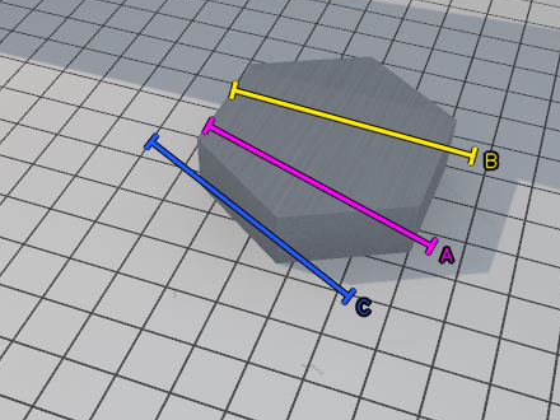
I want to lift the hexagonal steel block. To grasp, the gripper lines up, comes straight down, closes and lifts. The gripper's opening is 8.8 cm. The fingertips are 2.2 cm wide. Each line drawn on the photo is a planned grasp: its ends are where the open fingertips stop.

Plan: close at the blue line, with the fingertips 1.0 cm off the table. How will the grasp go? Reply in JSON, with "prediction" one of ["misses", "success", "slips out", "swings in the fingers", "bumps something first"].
{"prediction": "slips out"}
